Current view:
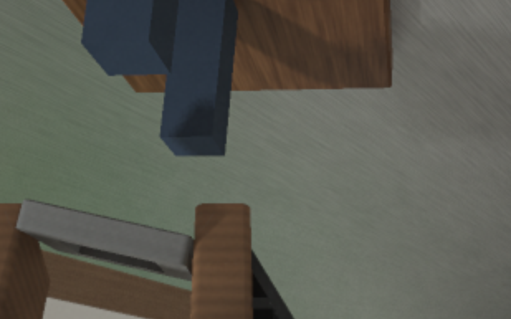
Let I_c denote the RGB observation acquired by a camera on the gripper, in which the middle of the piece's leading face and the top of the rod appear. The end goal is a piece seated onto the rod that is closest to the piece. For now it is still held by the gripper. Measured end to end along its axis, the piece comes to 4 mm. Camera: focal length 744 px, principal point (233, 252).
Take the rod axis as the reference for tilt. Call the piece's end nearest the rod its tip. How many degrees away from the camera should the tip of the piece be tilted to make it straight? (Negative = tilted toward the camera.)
6°

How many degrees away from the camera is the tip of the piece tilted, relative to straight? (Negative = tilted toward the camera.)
-6°

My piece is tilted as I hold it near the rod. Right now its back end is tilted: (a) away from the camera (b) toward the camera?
a

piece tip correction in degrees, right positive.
-7

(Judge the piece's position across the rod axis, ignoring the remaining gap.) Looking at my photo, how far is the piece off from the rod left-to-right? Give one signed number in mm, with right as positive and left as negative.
+2.3 mm

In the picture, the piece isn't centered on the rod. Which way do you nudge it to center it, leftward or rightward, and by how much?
Leftward, 2.3 mm

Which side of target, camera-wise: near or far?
Far.
